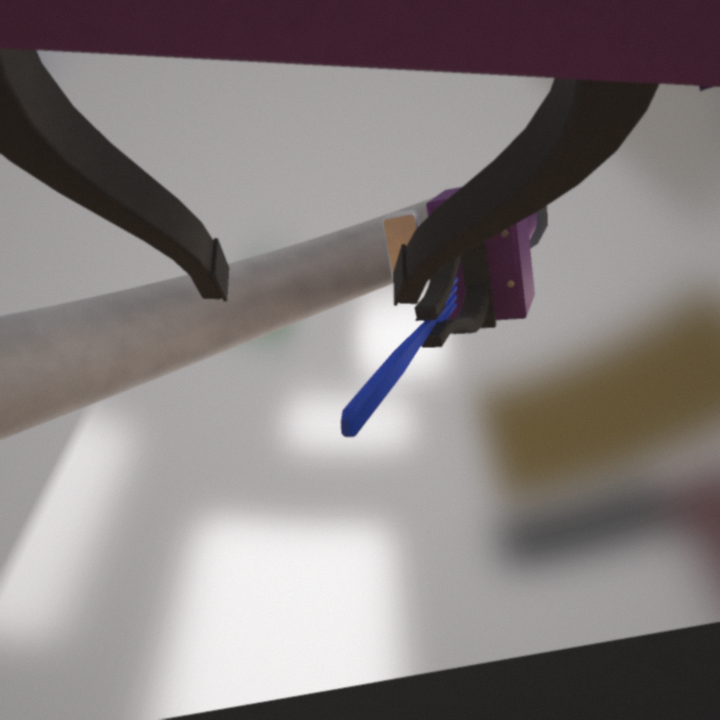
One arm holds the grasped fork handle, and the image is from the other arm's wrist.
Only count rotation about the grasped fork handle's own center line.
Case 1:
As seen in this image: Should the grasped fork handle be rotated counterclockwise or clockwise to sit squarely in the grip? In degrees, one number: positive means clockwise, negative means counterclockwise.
-10.8
